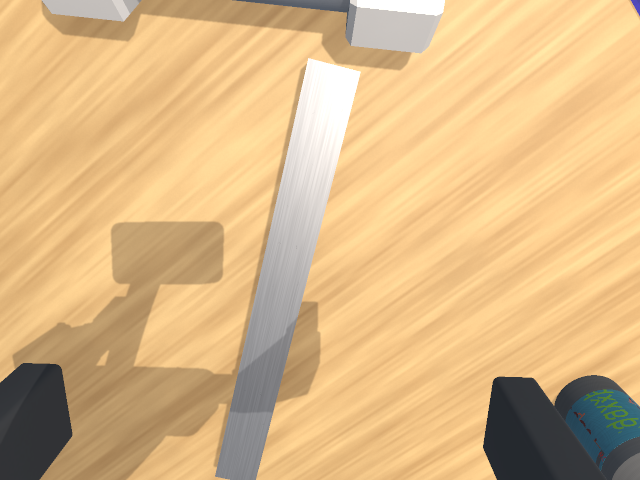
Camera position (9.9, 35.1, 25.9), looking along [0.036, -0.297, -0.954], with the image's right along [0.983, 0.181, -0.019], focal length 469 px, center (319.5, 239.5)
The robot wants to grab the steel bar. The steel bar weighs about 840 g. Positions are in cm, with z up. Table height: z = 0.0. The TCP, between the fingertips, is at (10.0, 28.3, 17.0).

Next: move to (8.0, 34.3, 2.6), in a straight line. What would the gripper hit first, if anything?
Nothing
